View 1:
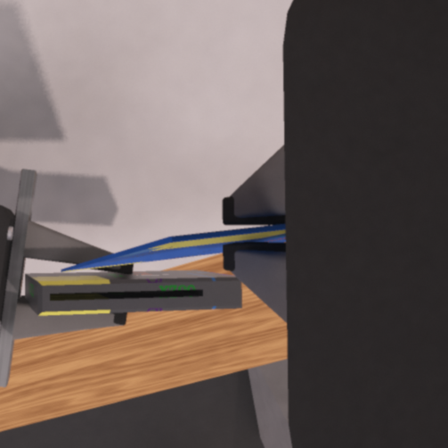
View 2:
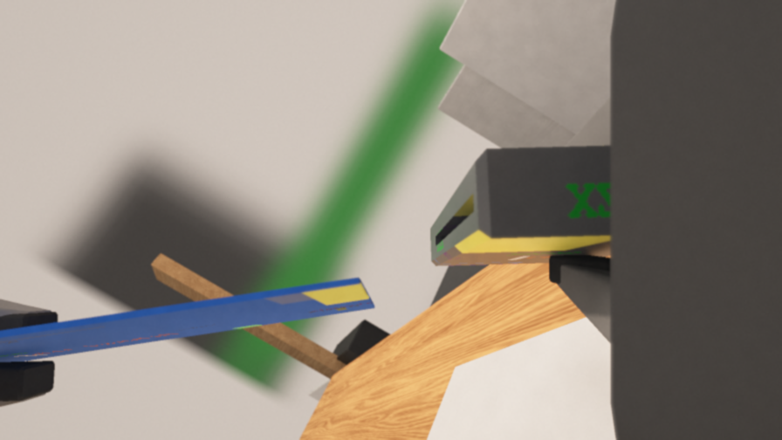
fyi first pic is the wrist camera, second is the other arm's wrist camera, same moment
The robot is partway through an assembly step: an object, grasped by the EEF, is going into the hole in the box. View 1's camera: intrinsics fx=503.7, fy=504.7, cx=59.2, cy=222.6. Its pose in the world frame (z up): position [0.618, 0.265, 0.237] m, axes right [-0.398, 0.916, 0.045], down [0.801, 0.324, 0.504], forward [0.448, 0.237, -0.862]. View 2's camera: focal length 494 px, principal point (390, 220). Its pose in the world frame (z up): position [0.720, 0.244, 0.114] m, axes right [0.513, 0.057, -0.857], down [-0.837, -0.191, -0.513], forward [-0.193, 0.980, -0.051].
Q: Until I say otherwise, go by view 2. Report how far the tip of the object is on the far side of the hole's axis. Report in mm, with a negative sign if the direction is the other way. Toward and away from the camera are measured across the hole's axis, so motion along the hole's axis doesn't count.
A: -0.7
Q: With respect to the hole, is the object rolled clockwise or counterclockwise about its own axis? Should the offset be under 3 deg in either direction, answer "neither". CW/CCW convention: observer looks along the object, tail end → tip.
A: Counterclockwise
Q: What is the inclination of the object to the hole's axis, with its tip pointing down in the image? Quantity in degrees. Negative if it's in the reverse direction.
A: -7
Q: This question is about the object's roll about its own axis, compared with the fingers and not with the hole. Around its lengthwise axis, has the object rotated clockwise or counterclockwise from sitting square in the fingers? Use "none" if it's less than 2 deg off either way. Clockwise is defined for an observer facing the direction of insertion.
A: Counterclockwise
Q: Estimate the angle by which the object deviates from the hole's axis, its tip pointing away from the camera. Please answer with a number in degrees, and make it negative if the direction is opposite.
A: 1
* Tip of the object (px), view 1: (143, 260)
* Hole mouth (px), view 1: (128, 295)
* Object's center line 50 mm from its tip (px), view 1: (220, 244)
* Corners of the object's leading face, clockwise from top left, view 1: (65, 268), (217, 250), (217, 253), (65, 271)
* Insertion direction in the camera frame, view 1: [-0.19, 0.02, 0.98]
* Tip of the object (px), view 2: (369, 297)
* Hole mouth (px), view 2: (449, 227)
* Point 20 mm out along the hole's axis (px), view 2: (343, 230)
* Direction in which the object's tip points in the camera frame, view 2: [0.99, -0.14, 0.03]
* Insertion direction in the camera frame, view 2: [1.00, -0.03, 0.01]
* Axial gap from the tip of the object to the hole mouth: 15.2 mm
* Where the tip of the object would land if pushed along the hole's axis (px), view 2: (451, 294)
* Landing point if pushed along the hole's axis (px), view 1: (128, 258)
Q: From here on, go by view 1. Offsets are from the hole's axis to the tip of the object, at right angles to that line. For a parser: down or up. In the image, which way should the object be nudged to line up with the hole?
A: down
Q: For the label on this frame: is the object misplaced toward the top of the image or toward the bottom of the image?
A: Top
